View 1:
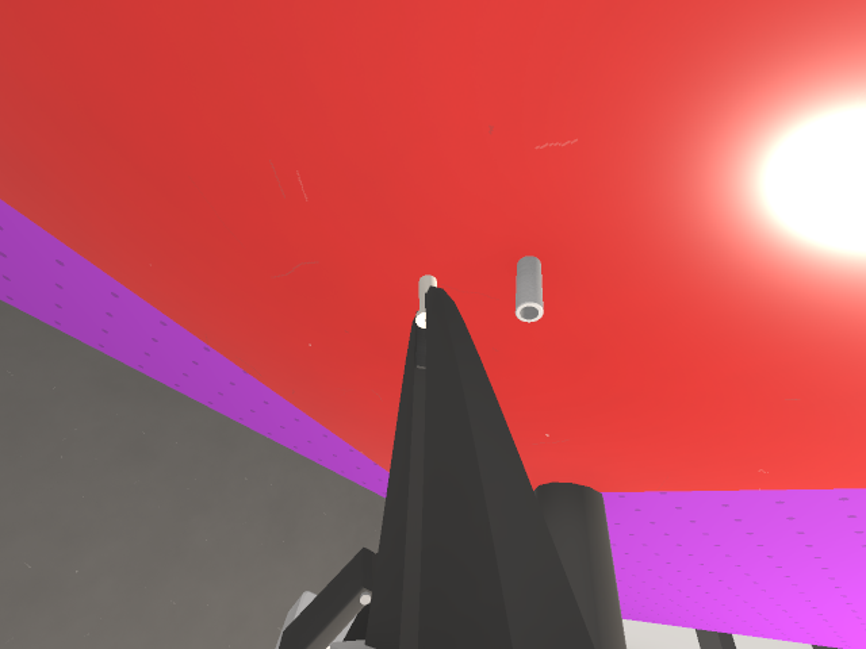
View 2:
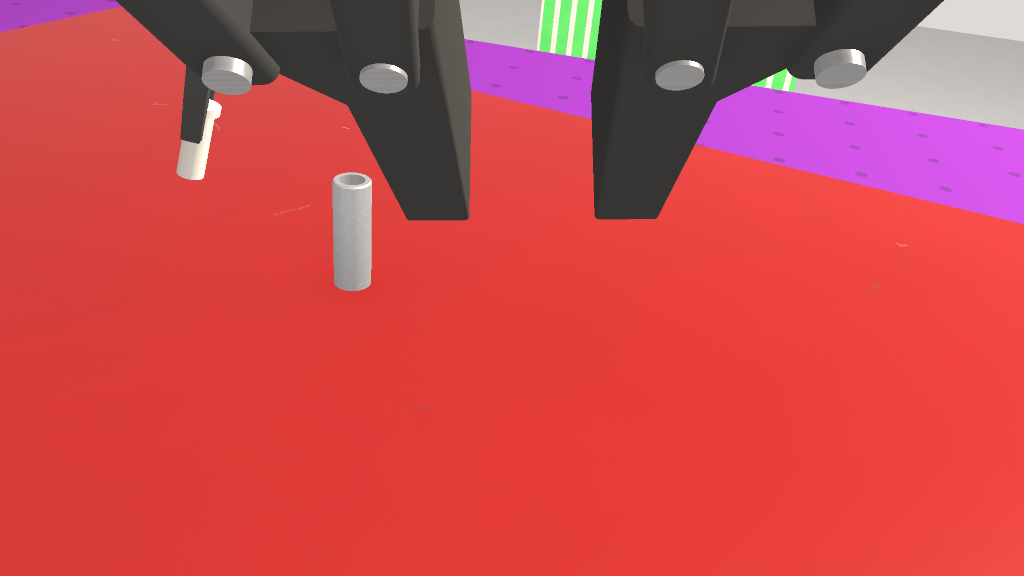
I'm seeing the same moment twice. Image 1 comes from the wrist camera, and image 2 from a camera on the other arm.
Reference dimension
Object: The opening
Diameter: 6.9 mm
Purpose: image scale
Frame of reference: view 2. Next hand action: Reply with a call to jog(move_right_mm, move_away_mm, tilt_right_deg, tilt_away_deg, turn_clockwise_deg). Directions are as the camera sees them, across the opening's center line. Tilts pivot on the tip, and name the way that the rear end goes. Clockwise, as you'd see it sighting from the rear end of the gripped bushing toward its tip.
jog(40.0, 0.3, -14, 0, 0)
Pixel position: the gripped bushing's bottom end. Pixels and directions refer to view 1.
[427, 281]
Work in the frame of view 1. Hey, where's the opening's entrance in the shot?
[529, 313]
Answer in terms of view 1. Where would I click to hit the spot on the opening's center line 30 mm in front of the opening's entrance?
[529, 376]
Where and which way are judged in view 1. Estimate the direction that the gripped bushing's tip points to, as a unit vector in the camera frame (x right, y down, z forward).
[-0.03, -0.76, 0.65]
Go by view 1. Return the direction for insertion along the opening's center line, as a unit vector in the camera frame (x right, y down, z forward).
[0.20, -0.70, 0.69]
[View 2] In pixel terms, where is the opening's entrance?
[352, 179]
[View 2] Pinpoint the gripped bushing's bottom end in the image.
[190, 174]
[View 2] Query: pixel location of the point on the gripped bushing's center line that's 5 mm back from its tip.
[193, 156]
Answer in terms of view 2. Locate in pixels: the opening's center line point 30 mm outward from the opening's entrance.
[351, 67]
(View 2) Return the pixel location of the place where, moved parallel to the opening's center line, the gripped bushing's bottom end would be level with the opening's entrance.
[191, 183]
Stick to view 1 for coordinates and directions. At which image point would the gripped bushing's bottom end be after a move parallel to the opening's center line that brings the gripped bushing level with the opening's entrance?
[429, 277]
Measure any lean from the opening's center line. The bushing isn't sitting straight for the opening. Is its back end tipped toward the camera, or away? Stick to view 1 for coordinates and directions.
Away
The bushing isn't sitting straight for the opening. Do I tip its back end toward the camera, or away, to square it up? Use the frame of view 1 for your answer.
Toward
